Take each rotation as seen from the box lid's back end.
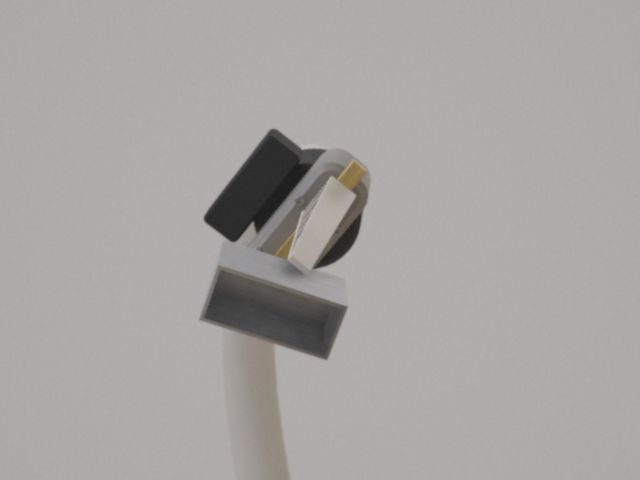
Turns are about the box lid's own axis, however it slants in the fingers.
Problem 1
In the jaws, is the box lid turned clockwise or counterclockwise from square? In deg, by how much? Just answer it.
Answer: clockwise, 19 degrees
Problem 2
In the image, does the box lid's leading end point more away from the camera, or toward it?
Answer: toward
